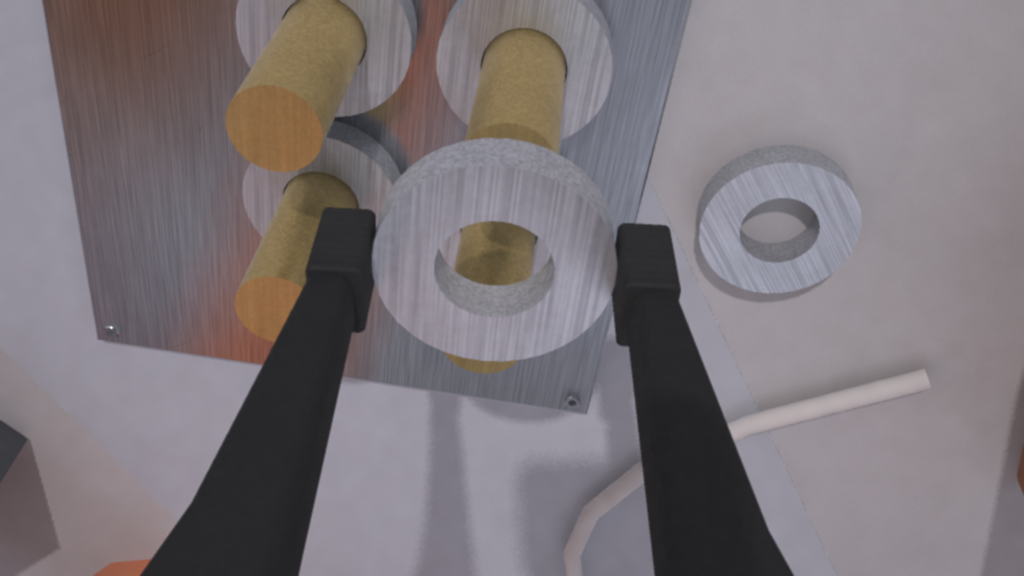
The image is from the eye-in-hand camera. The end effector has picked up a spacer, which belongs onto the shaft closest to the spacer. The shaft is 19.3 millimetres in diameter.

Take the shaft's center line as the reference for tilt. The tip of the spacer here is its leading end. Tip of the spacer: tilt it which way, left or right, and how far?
3° to the right

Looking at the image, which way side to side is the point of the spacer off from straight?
Left

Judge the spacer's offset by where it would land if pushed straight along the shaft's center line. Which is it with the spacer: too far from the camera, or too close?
Too close to the camera, 2 mm.
